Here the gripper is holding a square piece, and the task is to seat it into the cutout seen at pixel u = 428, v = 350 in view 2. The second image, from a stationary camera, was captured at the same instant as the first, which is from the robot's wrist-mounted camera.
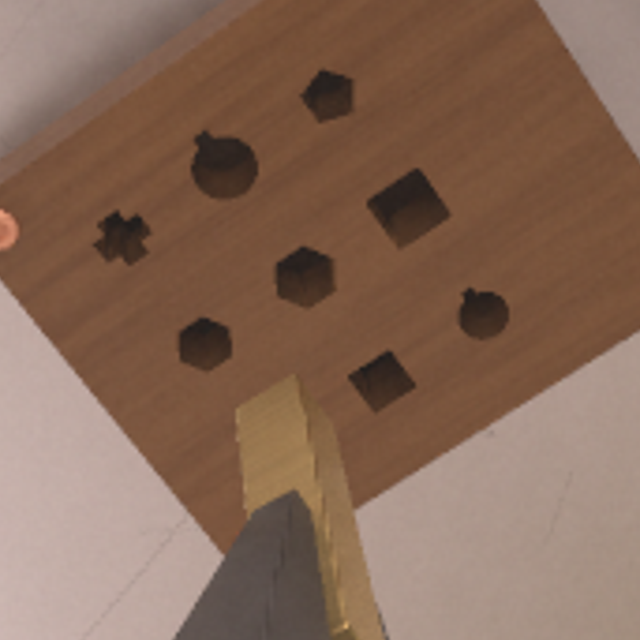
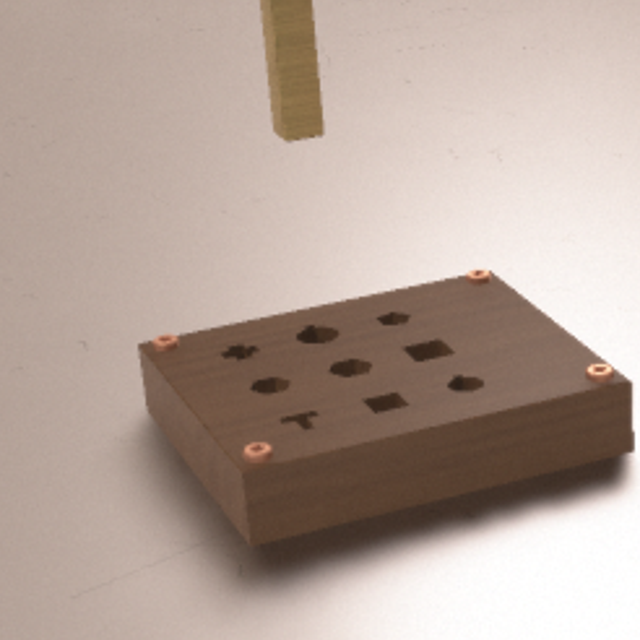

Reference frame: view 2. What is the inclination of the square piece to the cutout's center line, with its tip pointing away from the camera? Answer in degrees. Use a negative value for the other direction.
1
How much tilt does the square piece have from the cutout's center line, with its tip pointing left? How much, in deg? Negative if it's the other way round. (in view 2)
0
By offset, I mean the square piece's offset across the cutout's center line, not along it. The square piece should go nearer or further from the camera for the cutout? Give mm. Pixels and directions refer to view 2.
Further, 2.5 mm.
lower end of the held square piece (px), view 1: (284, 418)
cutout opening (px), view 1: (408, 208)
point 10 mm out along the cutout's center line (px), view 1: (418, 229)
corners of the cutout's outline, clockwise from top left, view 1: (364, 202), (418, 166), (452, 215), (399, 251)
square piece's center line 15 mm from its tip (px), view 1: (294, 474)
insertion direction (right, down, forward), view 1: [-0.03, -0.34, 0.94]
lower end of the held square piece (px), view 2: (298, 133)
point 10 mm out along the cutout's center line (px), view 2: (425, 310)
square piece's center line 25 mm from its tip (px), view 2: (287, 21)
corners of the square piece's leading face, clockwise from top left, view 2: (272, 131), (312, 124), (325, 135), (284, 143)
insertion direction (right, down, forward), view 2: [0.05, 0.88, 0.47]
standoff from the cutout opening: 55.4 mm
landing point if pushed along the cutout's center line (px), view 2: (321, 363)
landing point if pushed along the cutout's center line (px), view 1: (258, 267)
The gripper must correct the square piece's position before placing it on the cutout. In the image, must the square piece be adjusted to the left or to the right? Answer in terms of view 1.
To the right
